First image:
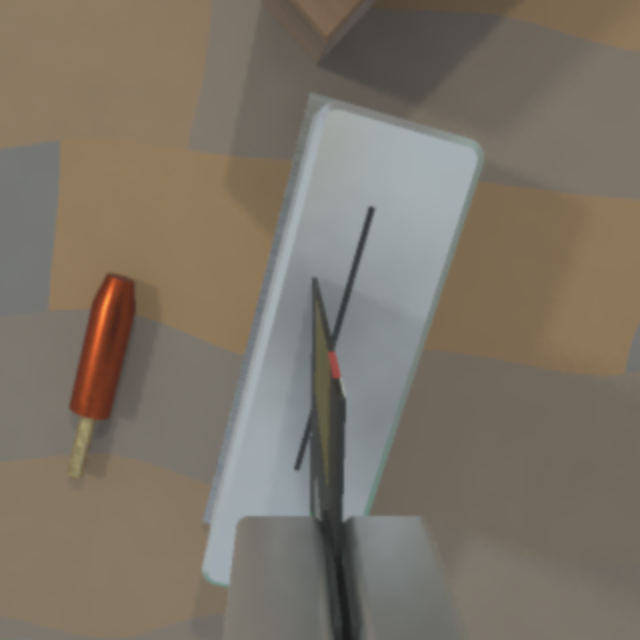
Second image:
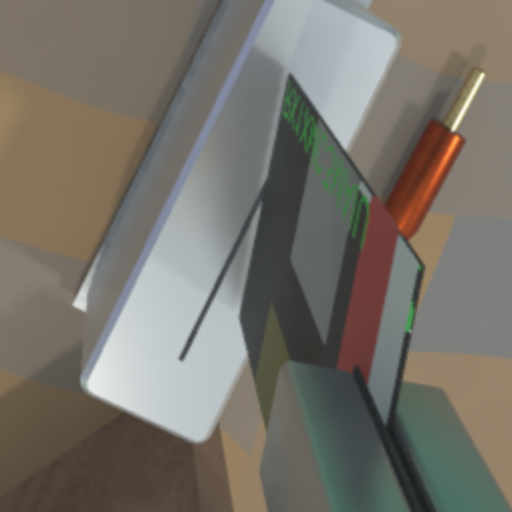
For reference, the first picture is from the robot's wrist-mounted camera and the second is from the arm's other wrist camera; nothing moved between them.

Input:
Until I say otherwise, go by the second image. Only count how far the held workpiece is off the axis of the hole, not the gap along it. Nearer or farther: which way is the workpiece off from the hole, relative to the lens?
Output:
Nearer
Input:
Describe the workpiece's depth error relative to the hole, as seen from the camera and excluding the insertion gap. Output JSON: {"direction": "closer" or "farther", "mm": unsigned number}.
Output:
{"direction": "closer", "mm": 10}
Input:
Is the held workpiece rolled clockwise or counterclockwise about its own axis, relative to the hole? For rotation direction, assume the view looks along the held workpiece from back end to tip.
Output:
Counterclockwise
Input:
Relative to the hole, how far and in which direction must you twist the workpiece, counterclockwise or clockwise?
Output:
Twist it 15° clockwise.
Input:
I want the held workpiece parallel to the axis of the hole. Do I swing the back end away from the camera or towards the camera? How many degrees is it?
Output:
0 degrees
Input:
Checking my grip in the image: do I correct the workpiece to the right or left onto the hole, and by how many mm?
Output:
Left, 10 mm
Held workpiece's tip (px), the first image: [312, 413]
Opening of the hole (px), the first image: [332, 346]
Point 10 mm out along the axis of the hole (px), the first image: [334, 357]
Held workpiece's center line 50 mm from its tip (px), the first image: [322, 507]
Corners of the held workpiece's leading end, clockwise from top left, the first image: [312, 284], [316, 284], [313, 528], [309, 528]
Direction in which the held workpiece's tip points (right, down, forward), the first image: [0.00, -0.38, 0.92]
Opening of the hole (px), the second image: [235, 248]
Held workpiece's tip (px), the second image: [265, 195]
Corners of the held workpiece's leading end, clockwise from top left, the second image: [286, 79], [290, 79], [243, 311], [239, 310]
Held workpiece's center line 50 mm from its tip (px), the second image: [314, 321]
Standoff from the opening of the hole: 2 mm
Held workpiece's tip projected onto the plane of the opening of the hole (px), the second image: [264, 191]
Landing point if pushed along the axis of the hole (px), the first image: [312, 410]
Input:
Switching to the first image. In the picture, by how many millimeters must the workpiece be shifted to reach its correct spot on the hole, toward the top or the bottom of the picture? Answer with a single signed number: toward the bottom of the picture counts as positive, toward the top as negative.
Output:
-13 mm
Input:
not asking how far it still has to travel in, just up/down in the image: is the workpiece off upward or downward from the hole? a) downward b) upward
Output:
a
